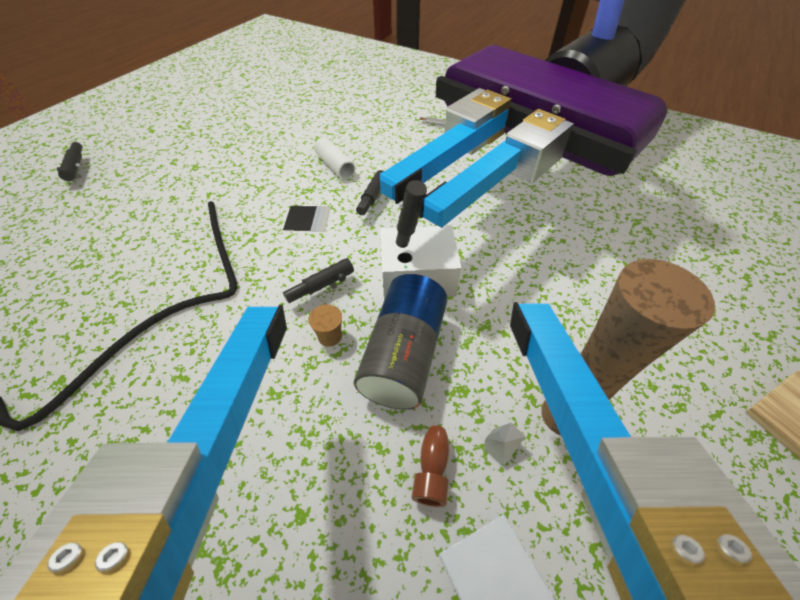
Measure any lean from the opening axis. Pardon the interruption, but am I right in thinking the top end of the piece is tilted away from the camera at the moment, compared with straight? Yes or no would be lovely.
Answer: No
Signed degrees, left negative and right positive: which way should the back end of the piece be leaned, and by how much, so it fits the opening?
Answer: -9°
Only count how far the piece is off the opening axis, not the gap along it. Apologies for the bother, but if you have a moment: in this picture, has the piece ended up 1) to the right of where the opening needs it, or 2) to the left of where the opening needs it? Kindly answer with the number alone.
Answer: 2
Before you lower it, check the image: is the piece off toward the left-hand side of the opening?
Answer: Yes
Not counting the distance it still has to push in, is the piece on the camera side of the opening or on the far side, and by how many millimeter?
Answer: On the far side, 5 mm.
